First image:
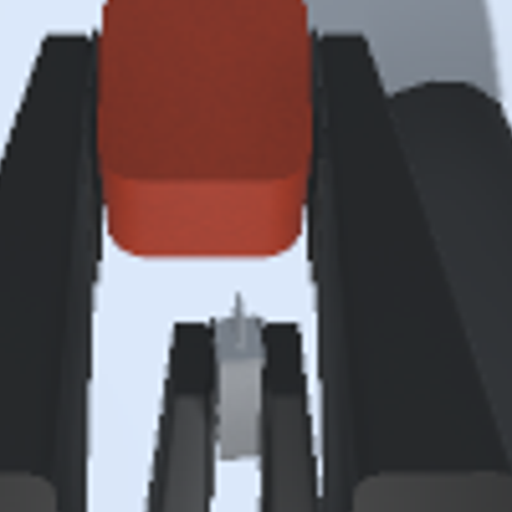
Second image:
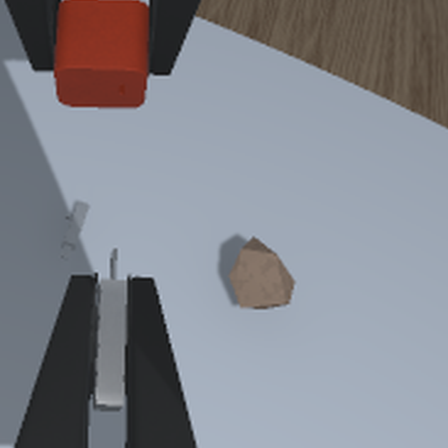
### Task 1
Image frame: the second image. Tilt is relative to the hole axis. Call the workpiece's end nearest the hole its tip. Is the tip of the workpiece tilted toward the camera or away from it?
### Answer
away

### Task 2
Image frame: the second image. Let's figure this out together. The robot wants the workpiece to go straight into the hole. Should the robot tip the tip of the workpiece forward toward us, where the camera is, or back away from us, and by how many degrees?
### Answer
Forward toward us, 10 degrees.
